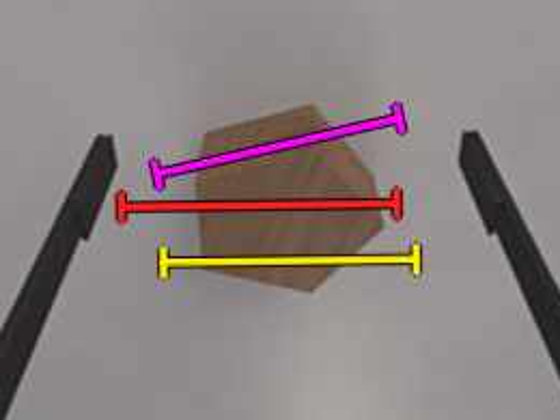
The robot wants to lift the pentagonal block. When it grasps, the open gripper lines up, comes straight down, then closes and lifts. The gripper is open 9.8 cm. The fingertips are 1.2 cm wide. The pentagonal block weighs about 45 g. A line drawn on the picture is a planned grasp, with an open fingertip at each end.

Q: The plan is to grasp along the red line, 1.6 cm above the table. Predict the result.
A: It's held firmly, and lifts cleanly.
